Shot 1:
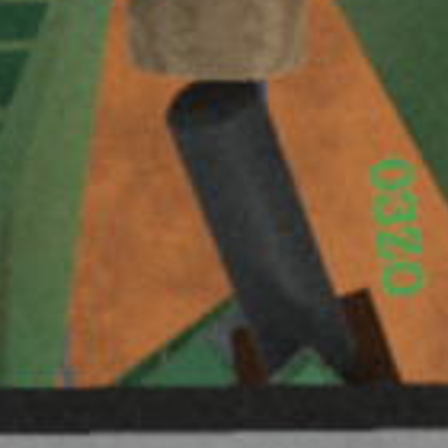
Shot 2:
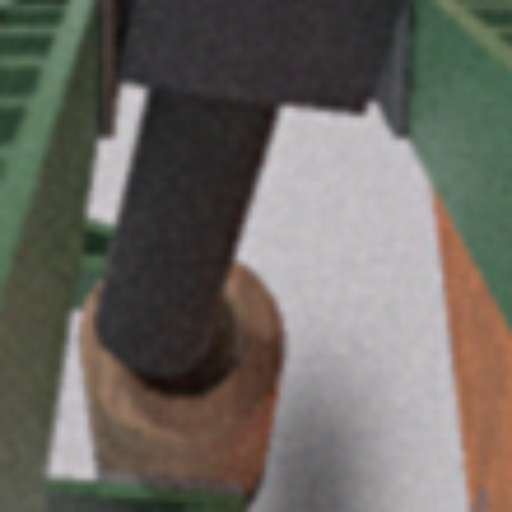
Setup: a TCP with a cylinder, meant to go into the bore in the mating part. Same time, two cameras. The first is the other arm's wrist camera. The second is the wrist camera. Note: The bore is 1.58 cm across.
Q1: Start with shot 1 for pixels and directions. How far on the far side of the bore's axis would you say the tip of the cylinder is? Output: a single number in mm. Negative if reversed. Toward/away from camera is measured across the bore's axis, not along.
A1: -4

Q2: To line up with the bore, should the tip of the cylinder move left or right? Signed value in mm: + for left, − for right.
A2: -1

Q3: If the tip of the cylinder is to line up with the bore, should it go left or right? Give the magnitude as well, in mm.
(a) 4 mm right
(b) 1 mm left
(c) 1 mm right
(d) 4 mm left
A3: c

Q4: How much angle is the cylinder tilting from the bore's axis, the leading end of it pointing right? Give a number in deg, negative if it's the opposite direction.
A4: -19

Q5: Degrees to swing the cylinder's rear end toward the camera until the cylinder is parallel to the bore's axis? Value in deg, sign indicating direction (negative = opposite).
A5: 12
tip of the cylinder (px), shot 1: (207,92)
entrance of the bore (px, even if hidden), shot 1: (216,60)
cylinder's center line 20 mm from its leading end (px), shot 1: (251,205)
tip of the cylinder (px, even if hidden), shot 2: (149,336)
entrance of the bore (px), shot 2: (181,337)
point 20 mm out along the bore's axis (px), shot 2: (182,271)
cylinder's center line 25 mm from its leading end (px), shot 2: (188,192)
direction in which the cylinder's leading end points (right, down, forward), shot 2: [-0.18, 0.80, 0.58]
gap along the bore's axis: 4 mm
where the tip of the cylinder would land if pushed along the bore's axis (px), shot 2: (149,347)
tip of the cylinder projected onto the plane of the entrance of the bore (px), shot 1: (207,66)

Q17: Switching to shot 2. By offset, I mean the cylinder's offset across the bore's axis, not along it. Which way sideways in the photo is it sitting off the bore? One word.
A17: left

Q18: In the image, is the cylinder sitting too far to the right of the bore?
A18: No
